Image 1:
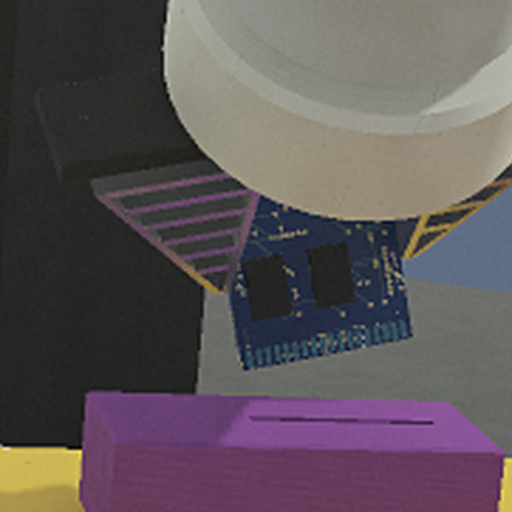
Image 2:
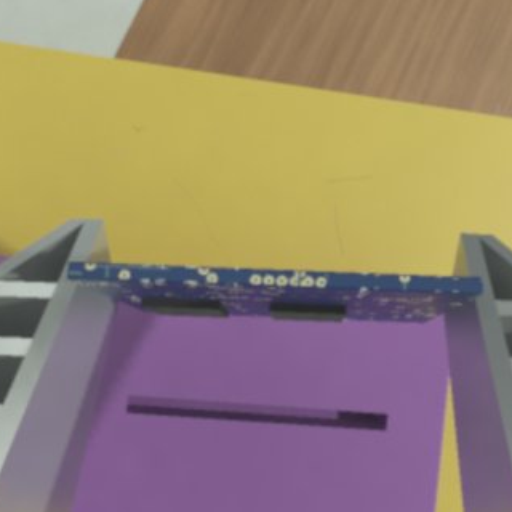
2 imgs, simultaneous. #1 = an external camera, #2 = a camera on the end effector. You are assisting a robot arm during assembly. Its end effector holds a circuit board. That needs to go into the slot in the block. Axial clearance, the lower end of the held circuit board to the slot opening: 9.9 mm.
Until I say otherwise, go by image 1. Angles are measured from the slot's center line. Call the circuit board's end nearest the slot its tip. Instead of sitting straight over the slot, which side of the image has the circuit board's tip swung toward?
Right
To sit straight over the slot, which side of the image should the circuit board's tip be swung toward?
Left
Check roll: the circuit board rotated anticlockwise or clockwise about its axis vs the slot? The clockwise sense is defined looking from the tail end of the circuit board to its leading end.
anticlockwise
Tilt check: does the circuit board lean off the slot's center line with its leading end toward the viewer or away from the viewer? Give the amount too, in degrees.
6° toward
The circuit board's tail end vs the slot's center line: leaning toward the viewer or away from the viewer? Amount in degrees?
6° away
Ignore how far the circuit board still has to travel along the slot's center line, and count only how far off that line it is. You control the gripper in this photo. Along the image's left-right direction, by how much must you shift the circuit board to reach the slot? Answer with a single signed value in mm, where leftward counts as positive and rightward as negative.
-4.5 mm
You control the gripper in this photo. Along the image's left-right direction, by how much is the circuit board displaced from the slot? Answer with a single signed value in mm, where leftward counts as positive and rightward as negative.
+4.5 mm
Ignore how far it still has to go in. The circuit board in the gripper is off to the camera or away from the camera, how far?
Away from the camera, 15.2 mm.
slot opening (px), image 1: [342, 420]
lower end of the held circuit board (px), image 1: [327, 354]
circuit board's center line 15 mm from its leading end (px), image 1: [316, 283]
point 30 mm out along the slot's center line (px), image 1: [357, 276]
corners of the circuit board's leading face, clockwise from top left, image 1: [240, 370], [410, 337], [412, 337], [242, 371]
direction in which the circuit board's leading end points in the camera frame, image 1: [0.16, 0.98, 0.14]
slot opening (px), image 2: [261, 413]
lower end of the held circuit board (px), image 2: [285, 311]
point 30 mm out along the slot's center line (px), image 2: [300, 475]
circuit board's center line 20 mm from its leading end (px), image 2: [280, 297]
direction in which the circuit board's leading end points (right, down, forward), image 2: [0.00, 0.22, 0.98]
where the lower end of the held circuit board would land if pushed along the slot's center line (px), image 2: [273, 304]
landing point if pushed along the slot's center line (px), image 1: [322, 399]
